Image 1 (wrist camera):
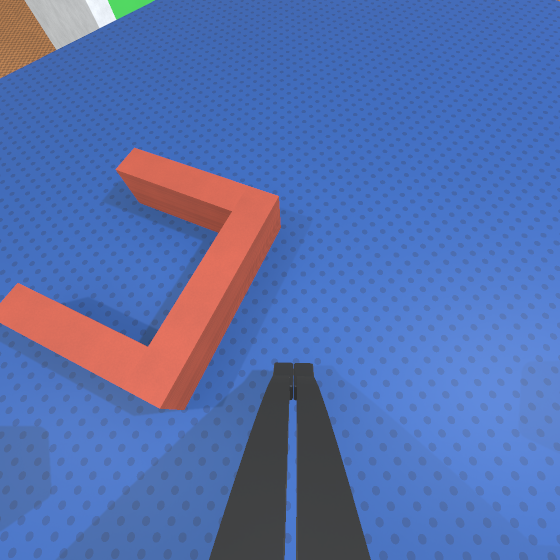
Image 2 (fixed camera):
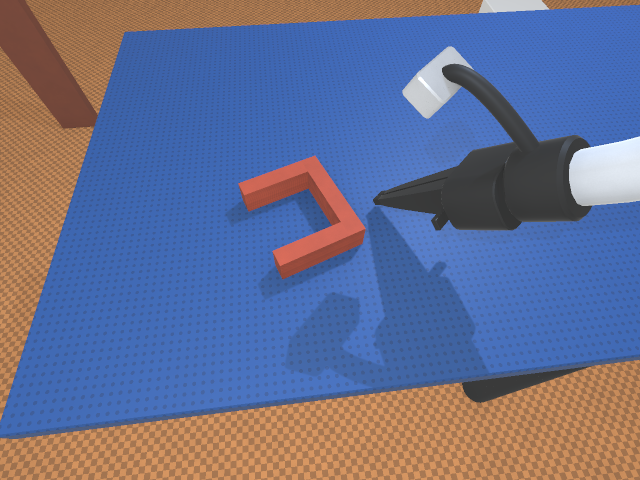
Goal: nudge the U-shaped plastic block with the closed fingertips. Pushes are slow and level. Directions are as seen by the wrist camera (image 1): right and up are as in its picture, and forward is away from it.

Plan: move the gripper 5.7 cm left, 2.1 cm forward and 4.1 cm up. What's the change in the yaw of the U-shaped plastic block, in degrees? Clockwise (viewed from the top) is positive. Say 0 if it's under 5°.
0

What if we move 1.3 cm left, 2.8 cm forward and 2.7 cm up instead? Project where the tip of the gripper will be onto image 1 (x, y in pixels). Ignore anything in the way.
(270, 311)

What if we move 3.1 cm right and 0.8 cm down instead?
(352, 384)

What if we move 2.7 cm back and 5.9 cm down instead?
(296, 522)
